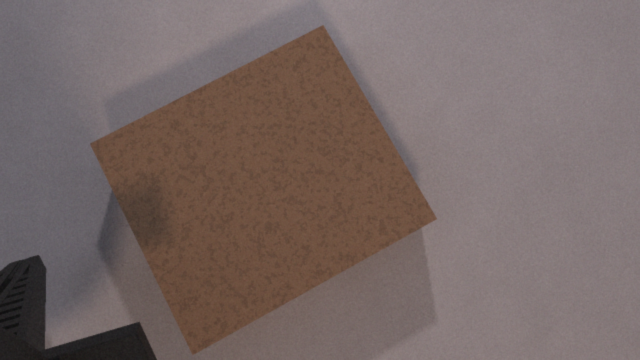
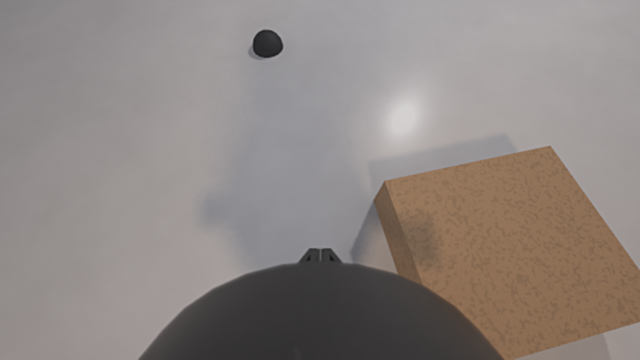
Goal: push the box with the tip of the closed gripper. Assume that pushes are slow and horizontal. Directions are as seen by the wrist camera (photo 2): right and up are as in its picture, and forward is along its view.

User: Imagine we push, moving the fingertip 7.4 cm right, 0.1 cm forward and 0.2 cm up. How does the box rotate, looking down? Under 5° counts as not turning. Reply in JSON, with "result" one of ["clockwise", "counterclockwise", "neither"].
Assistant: {"result": "neither"}
